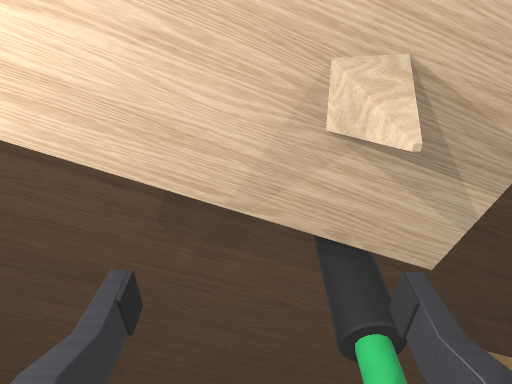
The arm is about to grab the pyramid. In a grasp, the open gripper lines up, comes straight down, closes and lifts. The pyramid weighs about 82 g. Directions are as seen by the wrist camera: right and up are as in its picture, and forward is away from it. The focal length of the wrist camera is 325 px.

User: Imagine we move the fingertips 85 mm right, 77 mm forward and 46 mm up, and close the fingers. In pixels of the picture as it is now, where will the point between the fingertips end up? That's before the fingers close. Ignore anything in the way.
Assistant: (395, 181)

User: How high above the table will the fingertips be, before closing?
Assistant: 90 mm

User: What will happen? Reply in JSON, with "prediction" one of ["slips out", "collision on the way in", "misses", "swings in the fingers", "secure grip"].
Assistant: {"prediction": "misses"}
